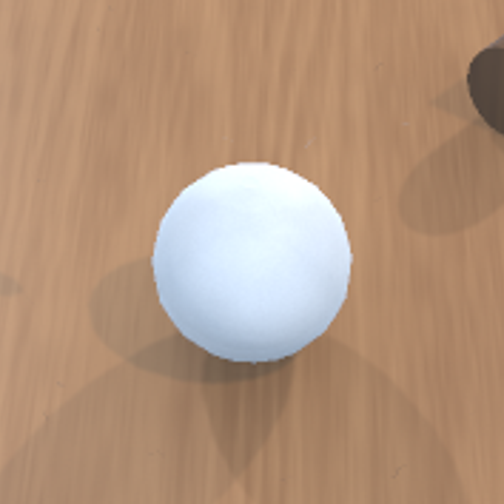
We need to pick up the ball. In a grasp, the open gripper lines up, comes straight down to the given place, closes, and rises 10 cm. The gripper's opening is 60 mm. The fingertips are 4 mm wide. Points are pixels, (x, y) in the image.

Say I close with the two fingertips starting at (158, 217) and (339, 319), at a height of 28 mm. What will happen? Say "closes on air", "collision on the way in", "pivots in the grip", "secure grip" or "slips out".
secure grip
